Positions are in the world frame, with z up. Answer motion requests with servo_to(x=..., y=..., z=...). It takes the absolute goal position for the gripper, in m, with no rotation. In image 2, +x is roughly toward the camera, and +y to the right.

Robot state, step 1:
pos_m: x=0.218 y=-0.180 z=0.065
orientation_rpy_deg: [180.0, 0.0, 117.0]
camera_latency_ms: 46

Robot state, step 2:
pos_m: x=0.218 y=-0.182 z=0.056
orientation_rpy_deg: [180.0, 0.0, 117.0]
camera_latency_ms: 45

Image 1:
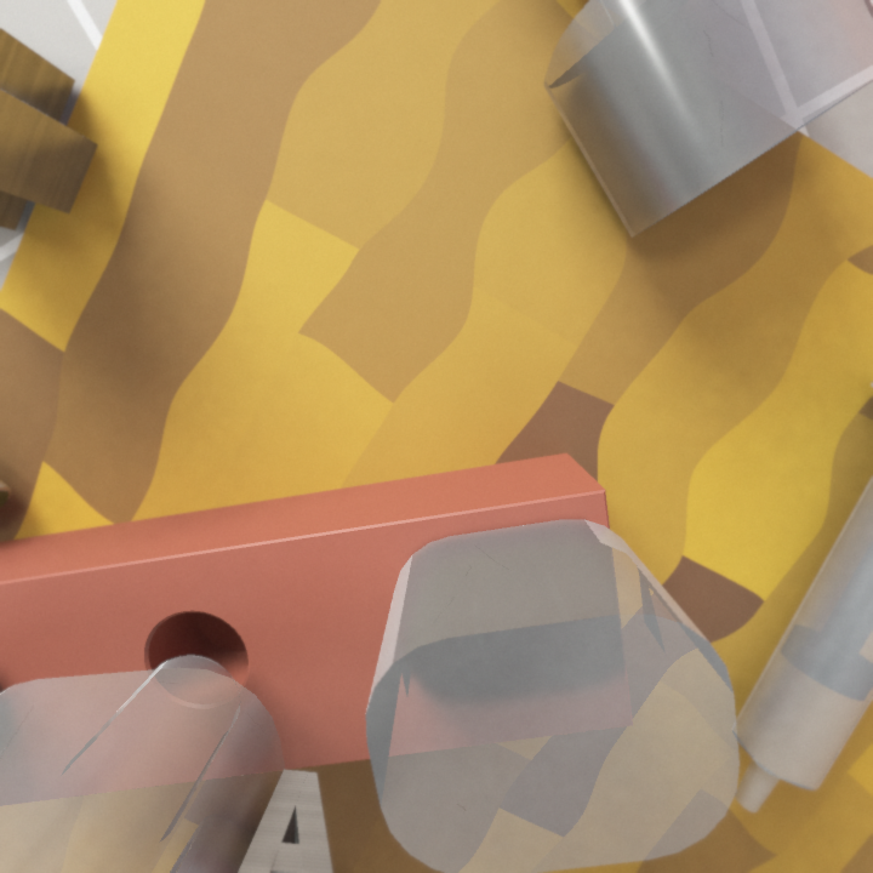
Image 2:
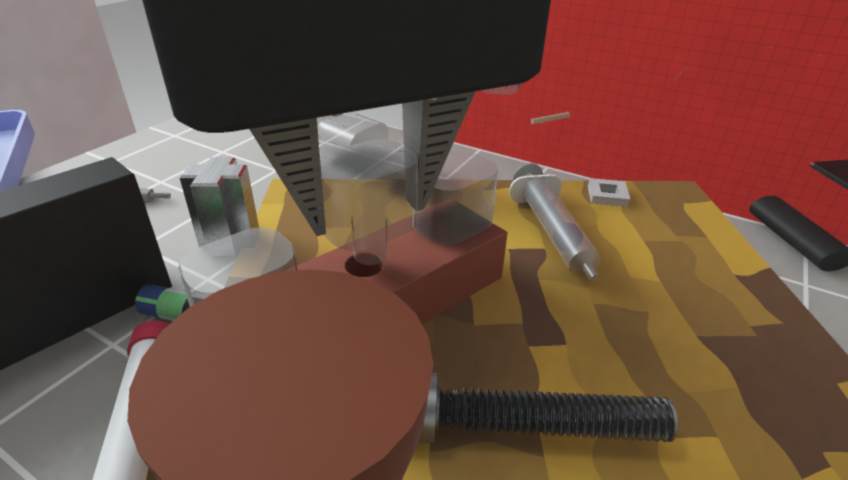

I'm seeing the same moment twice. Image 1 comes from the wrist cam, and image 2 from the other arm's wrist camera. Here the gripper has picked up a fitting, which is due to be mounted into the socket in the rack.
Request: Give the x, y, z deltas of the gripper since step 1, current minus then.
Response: x=0.000 y=-0.002 z=-0.009

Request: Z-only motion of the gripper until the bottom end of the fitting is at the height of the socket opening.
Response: servo_to(x=0.218, y=-0.182, z=0.050)

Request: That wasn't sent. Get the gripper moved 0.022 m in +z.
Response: servo_to(x=0.218, y=-0.182, z=0.078)
